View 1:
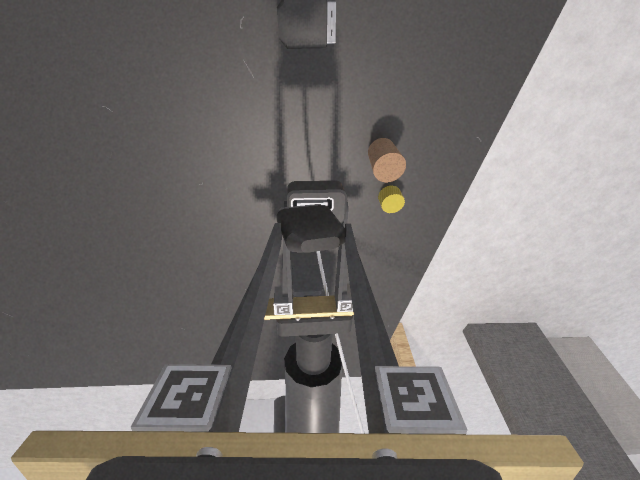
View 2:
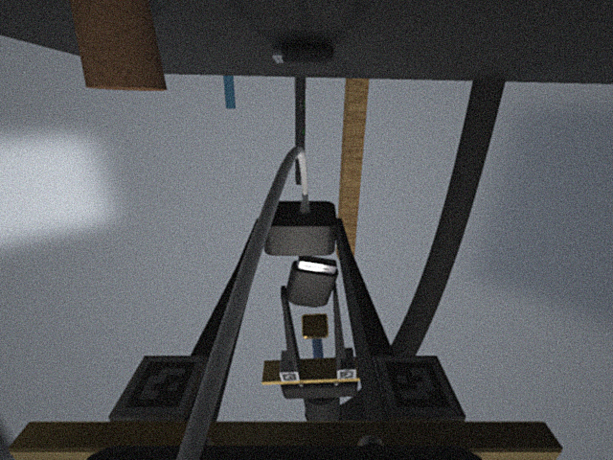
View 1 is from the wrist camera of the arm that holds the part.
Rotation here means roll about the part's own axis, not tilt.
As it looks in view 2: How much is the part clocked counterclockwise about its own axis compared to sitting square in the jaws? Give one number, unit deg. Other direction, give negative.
0.2
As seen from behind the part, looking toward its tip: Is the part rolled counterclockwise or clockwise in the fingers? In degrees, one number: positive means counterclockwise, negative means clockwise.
-0.2
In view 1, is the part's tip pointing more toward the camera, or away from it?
away
